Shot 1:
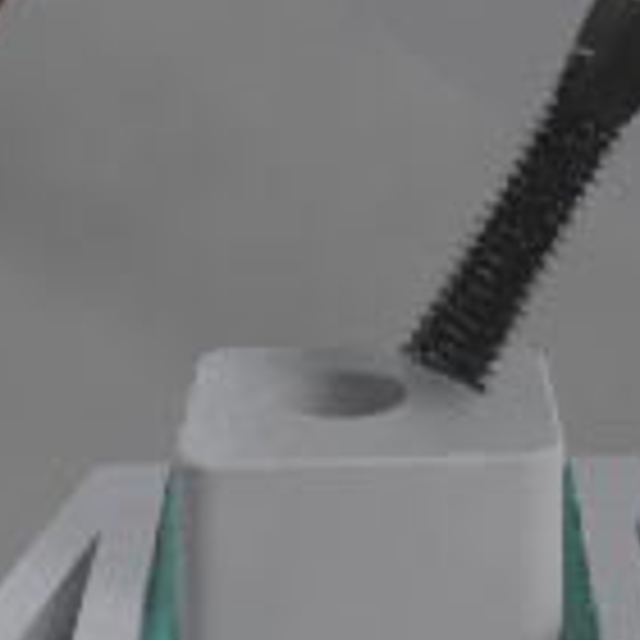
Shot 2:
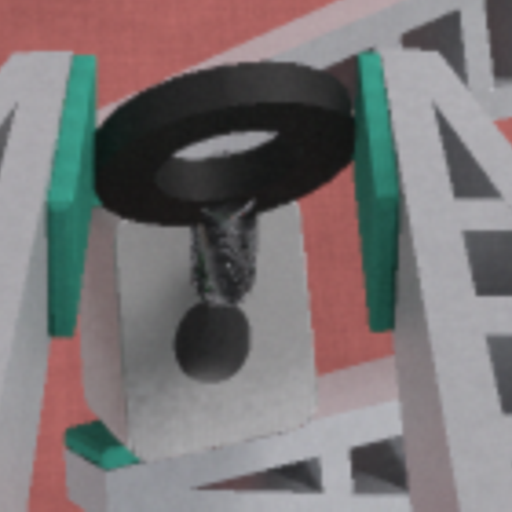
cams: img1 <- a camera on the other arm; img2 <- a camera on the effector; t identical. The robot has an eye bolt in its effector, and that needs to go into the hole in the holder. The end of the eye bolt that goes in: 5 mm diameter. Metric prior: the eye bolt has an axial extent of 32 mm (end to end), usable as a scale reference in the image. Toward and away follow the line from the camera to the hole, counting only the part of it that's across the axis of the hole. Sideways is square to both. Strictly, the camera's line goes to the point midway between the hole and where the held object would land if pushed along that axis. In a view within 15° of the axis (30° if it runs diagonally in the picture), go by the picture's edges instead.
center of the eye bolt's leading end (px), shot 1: (441, 373)
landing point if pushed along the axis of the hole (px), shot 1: (440, 399)
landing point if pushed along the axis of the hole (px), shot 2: (218, 274)
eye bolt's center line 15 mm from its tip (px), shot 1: (592, 104)
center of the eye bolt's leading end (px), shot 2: (223, 276)

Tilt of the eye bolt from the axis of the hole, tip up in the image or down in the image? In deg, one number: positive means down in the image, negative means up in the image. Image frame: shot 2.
17.2

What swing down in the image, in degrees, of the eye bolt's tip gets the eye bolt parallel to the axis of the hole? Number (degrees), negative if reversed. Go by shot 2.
-17.2

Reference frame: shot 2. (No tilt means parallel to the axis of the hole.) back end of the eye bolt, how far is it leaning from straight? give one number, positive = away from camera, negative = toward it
-28.0°

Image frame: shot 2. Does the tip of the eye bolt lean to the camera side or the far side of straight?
It leans to the far side, by 28.0°.
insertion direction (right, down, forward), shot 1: [-0.01, 0.99, 0.12]
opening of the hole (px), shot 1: (344, 394)
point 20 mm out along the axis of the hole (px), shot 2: (295, 393)
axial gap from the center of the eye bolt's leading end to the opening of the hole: 1.3 mm
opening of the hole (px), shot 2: (213, 341)
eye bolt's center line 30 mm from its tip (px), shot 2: (226, 97)
